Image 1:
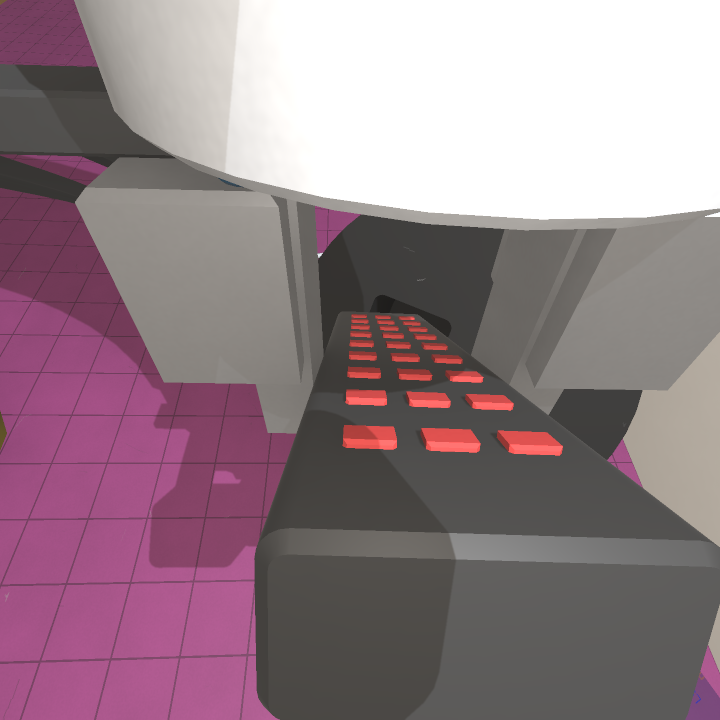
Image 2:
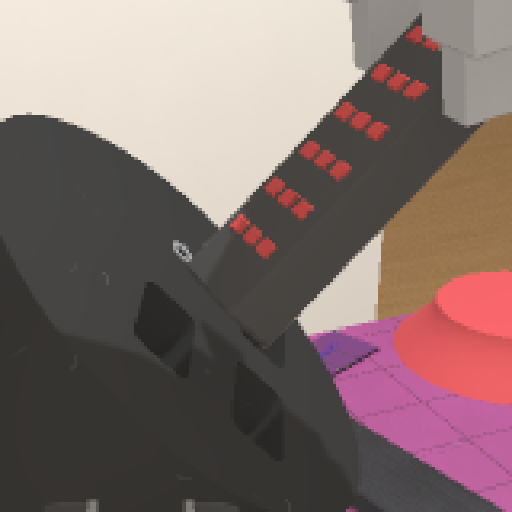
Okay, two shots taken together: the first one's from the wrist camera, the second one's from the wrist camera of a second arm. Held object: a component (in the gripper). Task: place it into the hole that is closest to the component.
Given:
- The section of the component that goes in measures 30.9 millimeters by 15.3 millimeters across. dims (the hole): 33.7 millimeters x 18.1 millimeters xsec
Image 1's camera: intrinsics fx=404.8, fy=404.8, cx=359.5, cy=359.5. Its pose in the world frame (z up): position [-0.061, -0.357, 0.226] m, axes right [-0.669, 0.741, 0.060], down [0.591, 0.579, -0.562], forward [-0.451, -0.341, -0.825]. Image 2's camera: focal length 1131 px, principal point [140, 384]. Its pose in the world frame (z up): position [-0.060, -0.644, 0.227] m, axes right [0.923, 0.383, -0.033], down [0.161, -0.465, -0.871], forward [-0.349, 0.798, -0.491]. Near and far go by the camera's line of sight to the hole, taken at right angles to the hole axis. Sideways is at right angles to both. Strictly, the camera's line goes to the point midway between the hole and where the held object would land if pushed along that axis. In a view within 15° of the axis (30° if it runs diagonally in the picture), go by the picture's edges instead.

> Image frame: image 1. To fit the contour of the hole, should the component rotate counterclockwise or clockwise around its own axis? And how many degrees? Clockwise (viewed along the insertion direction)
clockwise, 18°

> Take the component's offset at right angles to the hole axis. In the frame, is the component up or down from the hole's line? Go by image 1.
It's down from the line in the frame.

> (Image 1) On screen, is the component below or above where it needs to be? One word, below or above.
below

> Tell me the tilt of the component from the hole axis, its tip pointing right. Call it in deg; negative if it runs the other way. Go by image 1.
-16

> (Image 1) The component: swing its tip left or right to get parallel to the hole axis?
right

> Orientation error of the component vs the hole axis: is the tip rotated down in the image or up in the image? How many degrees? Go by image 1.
up, 7°

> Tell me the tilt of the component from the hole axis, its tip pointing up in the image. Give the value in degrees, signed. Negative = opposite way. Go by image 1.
7
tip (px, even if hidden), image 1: [378, 332]
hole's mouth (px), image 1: [406, 328]
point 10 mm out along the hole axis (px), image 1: [402, 328]
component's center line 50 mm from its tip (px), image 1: [389, 364]
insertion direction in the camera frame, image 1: [0.27, -0.11, 0.96]
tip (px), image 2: [223, 307]
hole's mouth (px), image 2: [166, 327]
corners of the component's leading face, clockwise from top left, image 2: [185, 268], [218, 297], [264, 348], [229, 317]
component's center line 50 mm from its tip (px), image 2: [370, 152]
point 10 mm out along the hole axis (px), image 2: [193, 302]
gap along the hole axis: 17 mm
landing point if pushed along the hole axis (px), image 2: [175, 350]
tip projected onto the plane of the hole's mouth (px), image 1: [387, 331]

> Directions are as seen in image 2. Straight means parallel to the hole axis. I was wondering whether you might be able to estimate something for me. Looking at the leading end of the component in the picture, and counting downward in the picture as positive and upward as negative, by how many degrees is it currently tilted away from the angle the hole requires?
+5°
